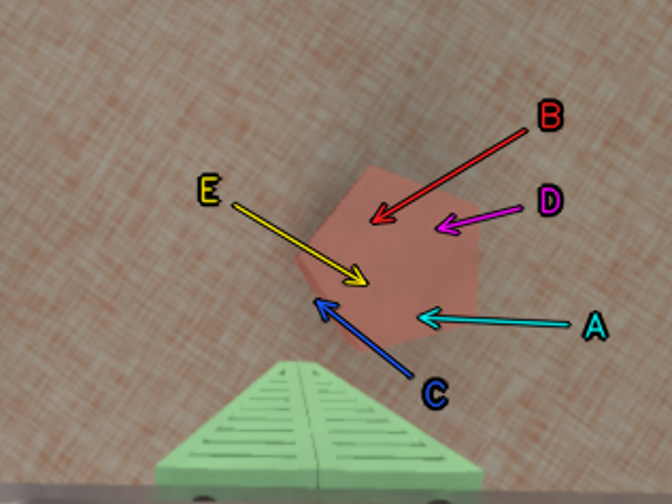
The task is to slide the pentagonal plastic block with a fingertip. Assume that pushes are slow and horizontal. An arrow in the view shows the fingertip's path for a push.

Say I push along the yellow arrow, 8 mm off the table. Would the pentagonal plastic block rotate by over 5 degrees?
Yes.
